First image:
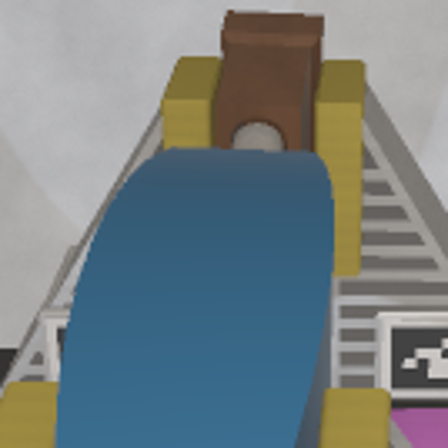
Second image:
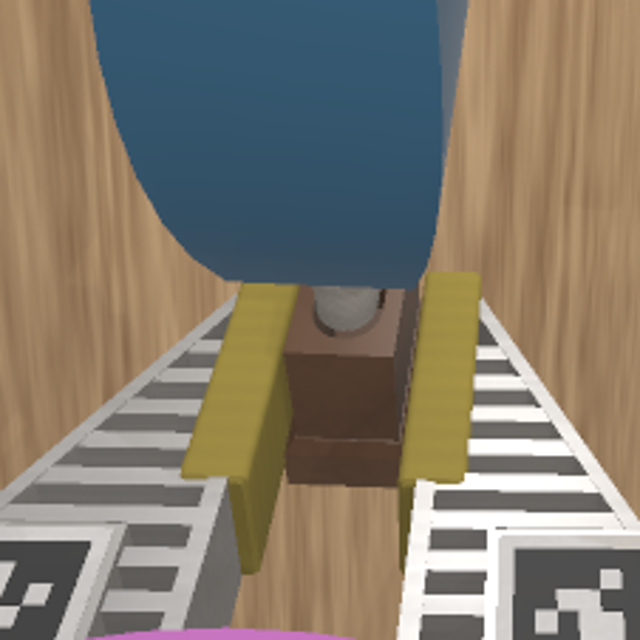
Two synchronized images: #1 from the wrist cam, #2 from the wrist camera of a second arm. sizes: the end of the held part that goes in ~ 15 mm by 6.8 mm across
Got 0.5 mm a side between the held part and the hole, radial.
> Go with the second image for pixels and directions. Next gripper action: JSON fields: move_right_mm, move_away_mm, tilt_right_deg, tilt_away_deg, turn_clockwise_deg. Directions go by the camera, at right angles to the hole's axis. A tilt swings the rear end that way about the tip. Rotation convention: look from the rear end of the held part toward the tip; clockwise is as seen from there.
{"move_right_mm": 0.0, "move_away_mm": 0.0, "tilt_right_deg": 0, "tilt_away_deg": 0, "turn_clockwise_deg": 0}
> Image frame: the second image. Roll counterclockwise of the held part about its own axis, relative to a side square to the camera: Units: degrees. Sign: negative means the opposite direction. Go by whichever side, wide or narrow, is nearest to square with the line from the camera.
-14
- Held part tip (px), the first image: (258, 164)
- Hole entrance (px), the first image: (259, 164)
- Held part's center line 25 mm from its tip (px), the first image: (236, 277)
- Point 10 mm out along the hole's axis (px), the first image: (251, 206)
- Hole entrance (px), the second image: (354, 280)
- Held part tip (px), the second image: (353, 279)
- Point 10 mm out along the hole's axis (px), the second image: (348, 222)
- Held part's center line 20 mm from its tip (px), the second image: (342, 156)
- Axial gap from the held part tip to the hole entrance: 0 mm
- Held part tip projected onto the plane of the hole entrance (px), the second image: (354, 279)
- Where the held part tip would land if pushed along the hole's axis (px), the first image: (258, 164)
